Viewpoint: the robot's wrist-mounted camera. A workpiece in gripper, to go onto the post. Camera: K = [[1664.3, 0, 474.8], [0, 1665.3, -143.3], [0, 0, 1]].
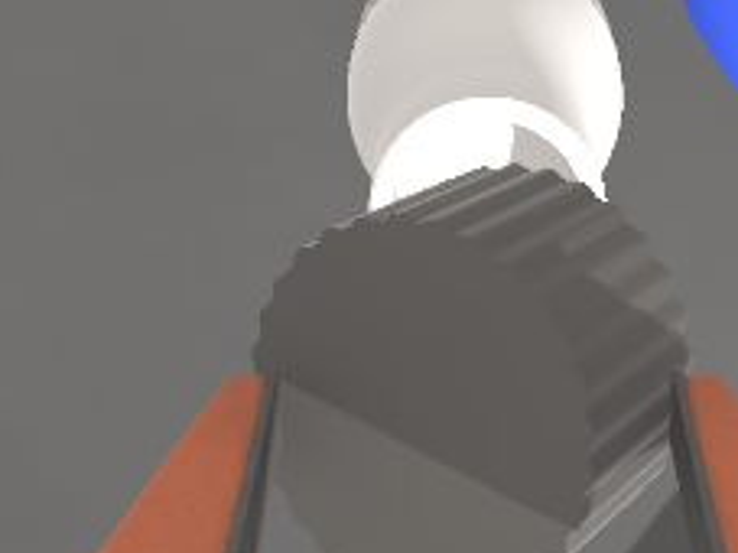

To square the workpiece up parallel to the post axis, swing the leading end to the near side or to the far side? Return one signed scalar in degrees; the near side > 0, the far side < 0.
7.8
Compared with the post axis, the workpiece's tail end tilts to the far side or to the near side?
Near side
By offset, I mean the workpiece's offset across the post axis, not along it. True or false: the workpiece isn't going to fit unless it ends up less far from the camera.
False
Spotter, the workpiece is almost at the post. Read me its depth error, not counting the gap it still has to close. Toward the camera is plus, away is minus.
+1.8 mm
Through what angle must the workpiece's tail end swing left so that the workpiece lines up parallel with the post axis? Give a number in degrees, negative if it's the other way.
-29.2
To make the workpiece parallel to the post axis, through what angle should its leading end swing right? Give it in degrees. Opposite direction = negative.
-29.2
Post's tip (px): (487, 213)
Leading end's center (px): (528, 340)
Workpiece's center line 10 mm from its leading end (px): (468, 377)
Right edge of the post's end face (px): (601, 207)
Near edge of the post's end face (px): (481, 103)
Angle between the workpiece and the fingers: 30.6°
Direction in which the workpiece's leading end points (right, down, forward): [0.49, -0.04, 0.87]
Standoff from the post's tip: 33.9 mm
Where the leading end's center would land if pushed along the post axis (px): (517, 195)
